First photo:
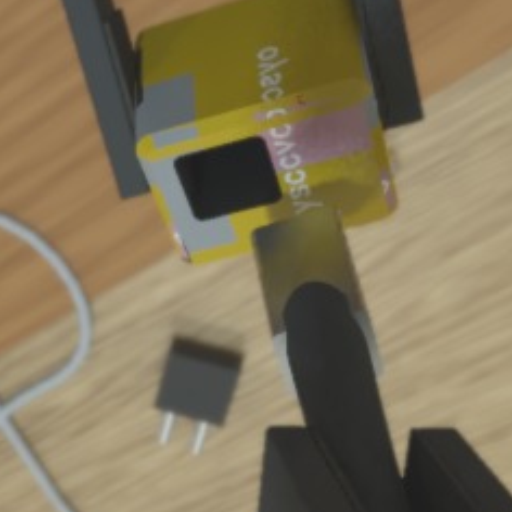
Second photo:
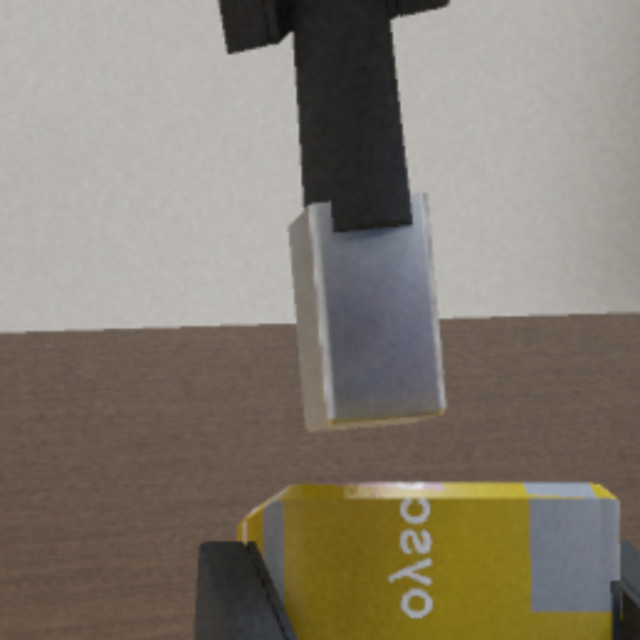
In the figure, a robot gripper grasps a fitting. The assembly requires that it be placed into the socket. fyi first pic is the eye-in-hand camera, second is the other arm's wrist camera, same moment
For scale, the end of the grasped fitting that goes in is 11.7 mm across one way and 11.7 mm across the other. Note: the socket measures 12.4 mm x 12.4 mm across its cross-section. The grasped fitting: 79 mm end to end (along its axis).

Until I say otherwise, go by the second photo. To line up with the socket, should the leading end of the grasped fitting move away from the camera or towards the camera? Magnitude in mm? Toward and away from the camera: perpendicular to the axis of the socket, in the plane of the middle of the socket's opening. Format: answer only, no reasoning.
towards, 5.3 mm
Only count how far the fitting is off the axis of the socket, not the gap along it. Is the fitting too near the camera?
No
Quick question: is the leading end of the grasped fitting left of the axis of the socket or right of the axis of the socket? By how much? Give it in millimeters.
left, 9.3 mm
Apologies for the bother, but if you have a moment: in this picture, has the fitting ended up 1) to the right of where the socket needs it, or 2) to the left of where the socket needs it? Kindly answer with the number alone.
2
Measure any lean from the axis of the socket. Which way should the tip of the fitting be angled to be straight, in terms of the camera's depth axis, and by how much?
Toward the camera, 7°
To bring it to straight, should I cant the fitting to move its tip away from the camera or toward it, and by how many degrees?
Tip toward the camera, 7°
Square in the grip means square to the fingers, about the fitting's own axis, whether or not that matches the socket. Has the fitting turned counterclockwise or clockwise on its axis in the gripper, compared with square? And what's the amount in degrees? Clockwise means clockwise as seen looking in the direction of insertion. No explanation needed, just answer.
counterclockwise, 23°
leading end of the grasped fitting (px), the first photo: (301, 248)
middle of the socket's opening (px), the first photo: (228, 179)
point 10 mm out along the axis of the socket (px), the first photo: (232, 232)
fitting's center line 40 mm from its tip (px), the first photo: (357, 469)
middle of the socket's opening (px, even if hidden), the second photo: (473, 495)
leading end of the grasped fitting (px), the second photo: (373, 423)
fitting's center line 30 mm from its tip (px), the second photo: (348, 124)
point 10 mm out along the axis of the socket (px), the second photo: (471, 391)
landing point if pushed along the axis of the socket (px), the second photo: (375, 505)
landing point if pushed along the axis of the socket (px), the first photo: (296, 205)
